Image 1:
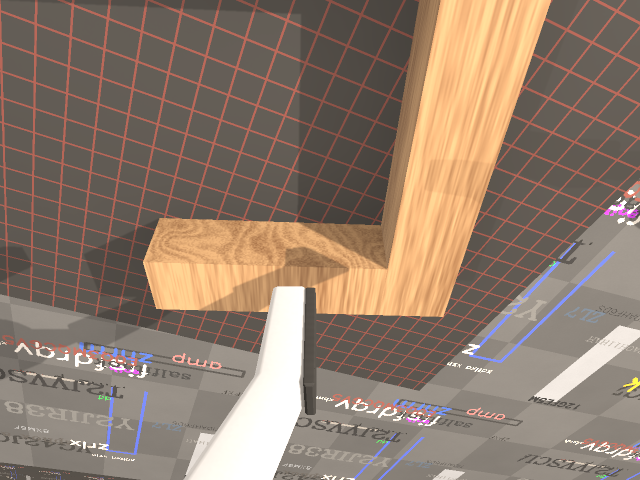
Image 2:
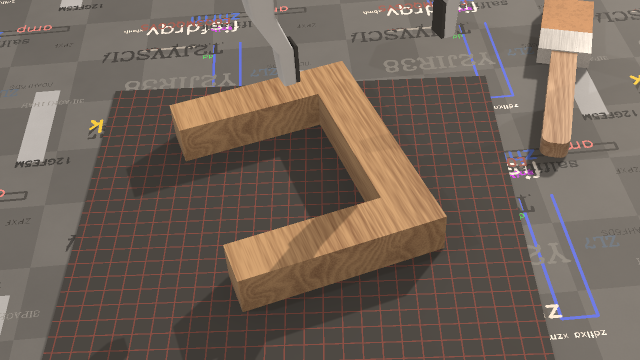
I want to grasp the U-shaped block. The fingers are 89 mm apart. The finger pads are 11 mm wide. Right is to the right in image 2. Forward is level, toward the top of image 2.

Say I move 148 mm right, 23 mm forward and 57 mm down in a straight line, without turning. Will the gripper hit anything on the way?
No
